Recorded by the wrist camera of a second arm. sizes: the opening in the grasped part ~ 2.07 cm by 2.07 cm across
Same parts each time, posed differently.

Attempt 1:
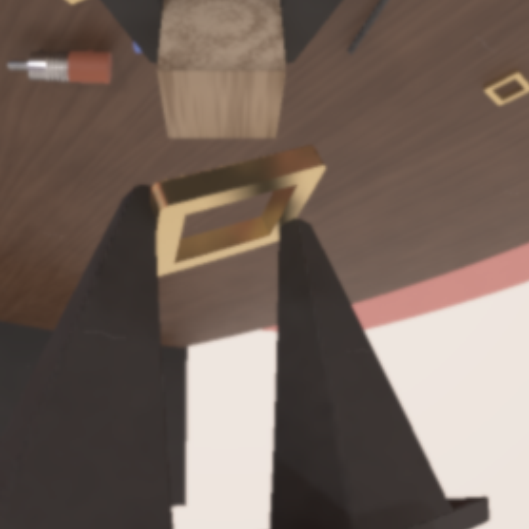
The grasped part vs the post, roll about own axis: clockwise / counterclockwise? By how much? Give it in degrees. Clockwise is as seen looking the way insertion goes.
Clockwise, 10.6 degrees
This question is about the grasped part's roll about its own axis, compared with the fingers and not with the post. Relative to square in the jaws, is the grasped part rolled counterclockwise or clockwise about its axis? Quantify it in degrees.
Counterclockwise, 22.2 degrees
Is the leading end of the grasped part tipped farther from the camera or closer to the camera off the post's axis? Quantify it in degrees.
Farther, 1.4 degrees

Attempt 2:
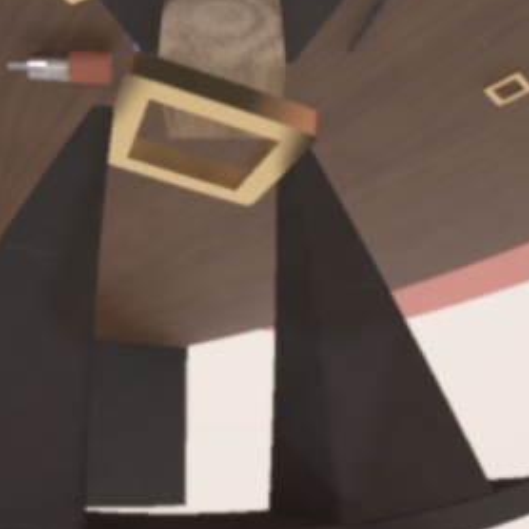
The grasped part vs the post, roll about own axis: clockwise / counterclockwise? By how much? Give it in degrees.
Clockwise, 18.3 degrees
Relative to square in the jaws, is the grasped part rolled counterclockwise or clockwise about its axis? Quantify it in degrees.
Counterclockwise, 0.2 degrees

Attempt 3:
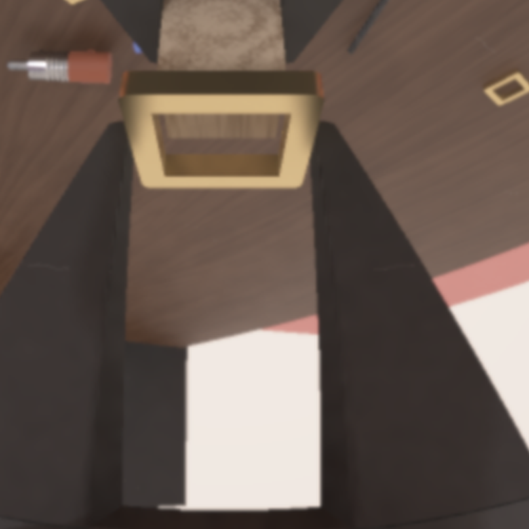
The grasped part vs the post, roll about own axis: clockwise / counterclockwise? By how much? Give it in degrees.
0.0 degrees
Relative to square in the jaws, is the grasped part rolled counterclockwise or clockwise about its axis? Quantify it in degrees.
0.0 degrees
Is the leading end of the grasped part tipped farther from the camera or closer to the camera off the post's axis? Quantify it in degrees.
0.0 degrees

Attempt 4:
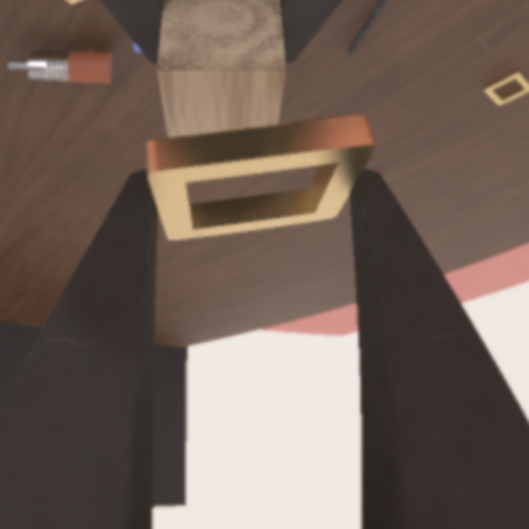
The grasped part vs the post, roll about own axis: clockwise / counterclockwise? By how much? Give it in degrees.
0.0 degrees
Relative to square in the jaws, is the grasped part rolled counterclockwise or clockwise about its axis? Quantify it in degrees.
Clockwise, 0.3 degrees
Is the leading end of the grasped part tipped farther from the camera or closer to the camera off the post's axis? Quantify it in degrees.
Closer, 4.2 degrees

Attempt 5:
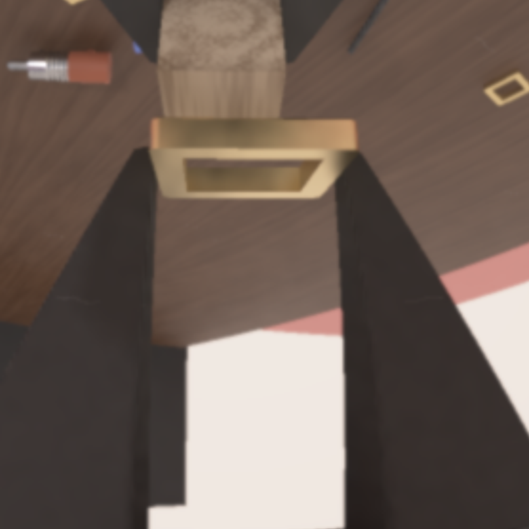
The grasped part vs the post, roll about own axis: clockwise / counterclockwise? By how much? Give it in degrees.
Clockwise, 2.2 degrees
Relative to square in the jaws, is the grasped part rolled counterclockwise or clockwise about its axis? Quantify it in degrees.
Clockwise, 0.1 degrees
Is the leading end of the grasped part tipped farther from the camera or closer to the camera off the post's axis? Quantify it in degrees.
Closer, 11.7 degrees

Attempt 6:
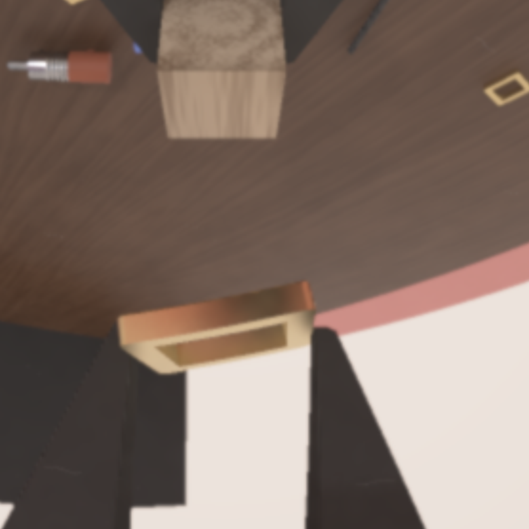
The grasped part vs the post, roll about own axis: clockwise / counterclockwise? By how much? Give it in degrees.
Counterclockwise, 6.2 degrees
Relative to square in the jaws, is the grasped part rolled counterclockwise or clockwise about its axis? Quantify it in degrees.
Counterclockwise, 6.6 degrees
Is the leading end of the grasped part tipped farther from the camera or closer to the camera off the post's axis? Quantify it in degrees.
Farther, 3.1 degrees

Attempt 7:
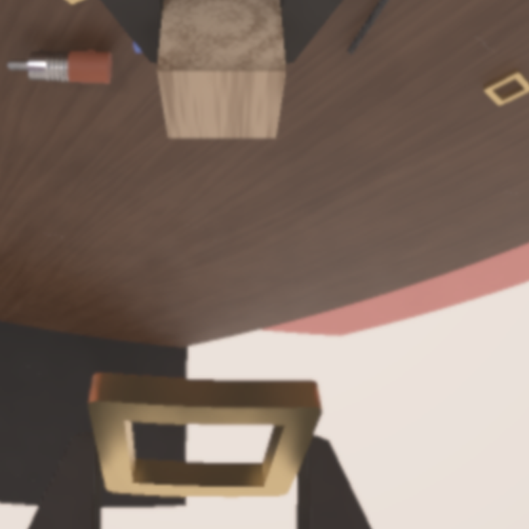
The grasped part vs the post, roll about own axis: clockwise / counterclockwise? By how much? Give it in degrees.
Clockwise, 4.8 degrees
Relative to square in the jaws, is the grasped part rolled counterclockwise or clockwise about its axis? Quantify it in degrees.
Clockwise, 0.2 degrees
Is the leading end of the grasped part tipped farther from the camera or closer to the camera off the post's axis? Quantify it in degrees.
Farther, 29.5 degrees

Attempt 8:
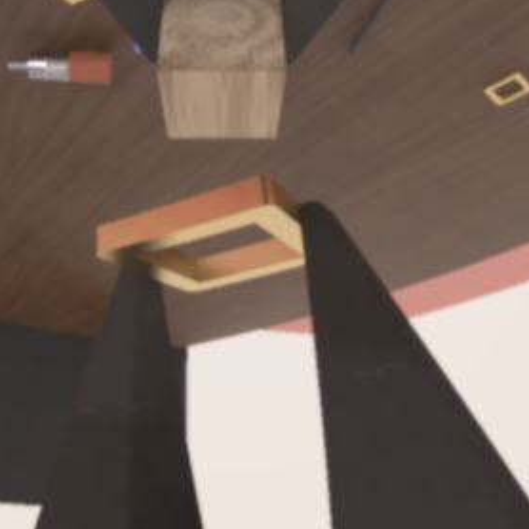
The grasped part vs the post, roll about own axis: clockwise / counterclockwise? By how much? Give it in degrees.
Counterclockwise, 27.3 degrees
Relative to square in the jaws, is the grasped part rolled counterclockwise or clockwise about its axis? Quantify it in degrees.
Clockwise, 3.5 degrees
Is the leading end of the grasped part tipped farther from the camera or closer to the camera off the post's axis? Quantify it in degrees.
Farther, 0.1 degrees
